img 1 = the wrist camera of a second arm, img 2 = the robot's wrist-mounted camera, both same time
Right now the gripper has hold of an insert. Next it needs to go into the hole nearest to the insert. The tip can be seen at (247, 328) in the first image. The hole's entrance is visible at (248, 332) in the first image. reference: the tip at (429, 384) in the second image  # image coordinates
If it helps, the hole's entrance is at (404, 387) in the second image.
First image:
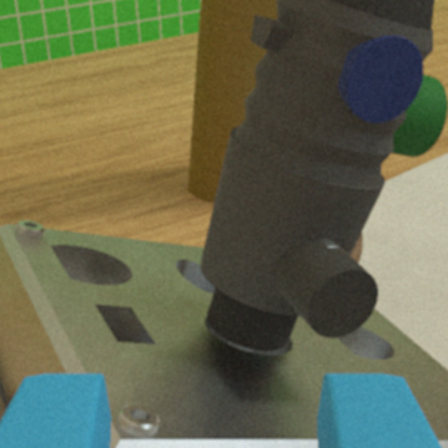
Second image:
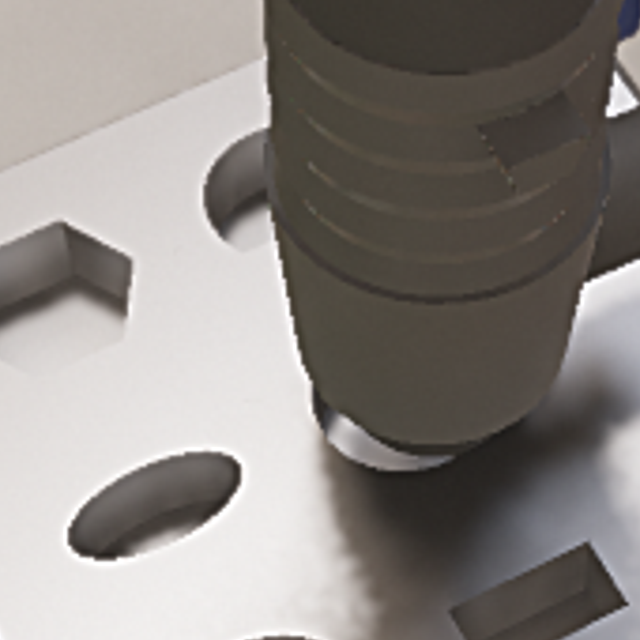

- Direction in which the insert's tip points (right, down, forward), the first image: [-0.28, 0.87, 0.40]
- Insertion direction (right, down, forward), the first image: [-0.27, 0.89, 0.36]
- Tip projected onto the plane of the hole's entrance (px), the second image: (430, 393)
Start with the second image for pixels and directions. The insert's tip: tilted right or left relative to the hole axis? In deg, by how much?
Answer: Left, 3°
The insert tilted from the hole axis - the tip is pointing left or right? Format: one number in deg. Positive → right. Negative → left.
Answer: -3
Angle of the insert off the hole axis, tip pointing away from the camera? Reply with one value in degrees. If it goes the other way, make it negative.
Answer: -1
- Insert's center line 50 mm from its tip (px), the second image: (440, 28)
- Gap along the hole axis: 2 mm
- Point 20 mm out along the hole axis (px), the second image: (393, 267)
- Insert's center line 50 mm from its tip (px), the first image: (340, 64)
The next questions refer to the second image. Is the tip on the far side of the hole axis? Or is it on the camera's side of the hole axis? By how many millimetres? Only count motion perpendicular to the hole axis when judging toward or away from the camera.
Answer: Camera's side, 1 mm
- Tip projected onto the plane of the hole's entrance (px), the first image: (244, 336)
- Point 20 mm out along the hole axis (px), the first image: (280, 234)
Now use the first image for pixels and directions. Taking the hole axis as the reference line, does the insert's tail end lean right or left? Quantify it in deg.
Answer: Right, 1°
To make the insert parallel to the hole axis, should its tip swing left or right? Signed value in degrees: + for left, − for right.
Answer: -1
